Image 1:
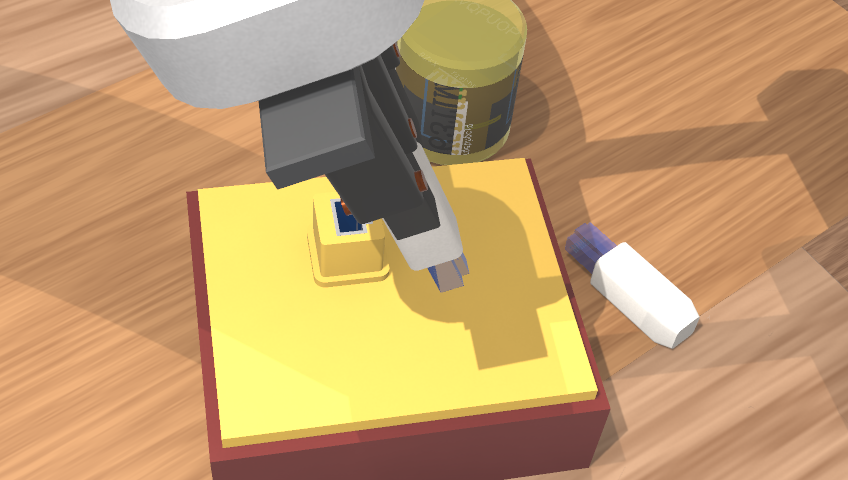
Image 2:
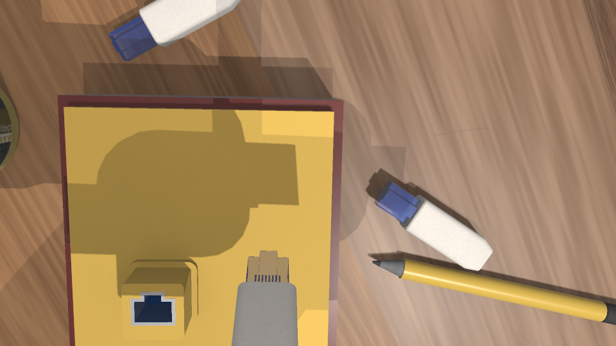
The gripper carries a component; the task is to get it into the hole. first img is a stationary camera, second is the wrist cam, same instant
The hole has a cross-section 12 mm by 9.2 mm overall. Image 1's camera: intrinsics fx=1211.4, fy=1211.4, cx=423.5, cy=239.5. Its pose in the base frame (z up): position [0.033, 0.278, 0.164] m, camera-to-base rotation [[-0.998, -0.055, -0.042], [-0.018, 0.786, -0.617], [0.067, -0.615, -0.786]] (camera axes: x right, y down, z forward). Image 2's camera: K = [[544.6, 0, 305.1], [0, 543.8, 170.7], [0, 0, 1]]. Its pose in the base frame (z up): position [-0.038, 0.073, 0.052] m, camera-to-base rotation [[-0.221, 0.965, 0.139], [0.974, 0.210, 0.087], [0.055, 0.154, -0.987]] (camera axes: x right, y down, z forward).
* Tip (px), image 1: (448, 272)
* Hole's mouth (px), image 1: (348, 216)
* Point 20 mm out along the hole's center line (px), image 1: (349, 171)
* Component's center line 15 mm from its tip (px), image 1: (433, 242)
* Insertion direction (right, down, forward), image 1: [-0.07, 0.62, 0.79]
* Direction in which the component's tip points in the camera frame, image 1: [0.29, 0.54, 0.79]
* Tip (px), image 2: (268, 265)
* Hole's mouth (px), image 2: (153, 312)
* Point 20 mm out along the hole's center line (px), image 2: (137, 340)
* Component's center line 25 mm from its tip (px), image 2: (265, 329)
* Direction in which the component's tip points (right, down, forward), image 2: [-0.03, -0.50, 0.87]
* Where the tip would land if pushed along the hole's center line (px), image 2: (268, 247)
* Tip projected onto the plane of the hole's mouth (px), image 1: (443, 309)
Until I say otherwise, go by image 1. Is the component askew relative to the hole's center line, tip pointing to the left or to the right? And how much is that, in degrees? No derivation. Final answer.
Right, 20°
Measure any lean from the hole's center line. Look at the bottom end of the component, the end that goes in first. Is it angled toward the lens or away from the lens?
away
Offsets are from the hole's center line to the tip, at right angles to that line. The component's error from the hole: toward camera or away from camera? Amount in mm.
Toward camera, 31 mm.
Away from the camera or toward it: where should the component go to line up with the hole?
Away from it
